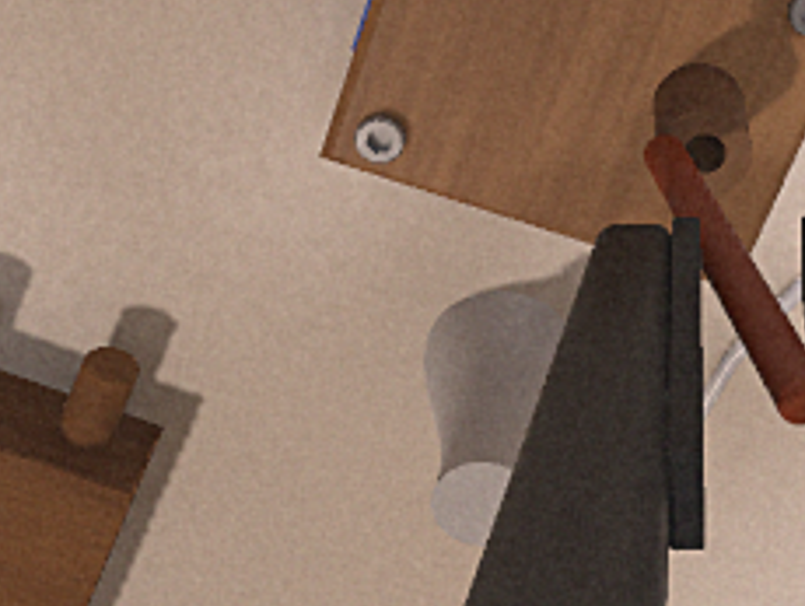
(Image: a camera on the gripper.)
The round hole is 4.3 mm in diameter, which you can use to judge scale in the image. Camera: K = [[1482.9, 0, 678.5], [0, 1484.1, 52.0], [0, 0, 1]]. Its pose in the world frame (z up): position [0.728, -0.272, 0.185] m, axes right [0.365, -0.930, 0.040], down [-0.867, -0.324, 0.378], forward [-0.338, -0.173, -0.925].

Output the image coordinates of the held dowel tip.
[662, 152]

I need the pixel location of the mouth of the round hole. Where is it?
[704, 153]

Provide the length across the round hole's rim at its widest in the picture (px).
44

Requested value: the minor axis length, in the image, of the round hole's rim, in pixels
39

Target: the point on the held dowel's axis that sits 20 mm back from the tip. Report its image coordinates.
[715, 244]

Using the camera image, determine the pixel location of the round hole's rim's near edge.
[702, 134]

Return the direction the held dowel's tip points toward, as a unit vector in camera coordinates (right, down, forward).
[-0.24, -0.34, 0.91]

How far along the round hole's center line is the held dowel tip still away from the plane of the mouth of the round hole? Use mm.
0.4 mm

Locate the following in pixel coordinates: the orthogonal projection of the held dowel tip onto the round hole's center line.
[704, 155]

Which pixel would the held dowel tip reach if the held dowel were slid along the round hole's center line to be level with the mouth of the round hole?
[662, 150]

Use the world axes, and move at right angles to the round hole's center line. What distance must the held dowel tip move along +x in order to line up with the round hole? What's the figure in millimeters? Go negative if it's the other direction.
1.1

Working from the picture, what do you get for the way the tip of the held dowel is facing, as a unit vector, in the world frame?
[-0.10, 0.18, -0.98]

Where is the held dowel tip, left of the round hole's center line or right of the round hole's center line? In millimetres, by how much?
4.1 mm left

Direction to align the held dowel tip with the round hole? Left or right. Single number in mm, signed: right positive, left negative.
4.1

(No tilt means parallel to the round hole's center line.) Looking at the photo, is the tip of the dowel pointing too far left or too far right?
It's pointing too far left.

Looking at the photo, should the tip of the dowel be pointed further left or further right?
It should be pointed further right.

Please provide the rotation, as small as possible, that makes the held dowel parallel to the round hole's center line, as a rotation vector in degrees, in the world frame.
[-10, -6, 0]

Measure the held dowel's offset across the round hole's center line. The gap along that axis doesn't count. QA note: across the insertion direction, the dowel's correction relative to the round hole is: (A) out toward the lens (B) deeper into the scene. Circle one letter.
B

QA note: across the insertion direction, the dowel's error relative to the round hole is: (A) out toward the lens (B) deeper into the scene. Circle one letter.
A

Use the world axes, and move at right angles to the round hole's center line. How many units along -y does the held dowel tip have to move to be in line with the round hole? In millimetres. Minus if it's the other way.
4.1
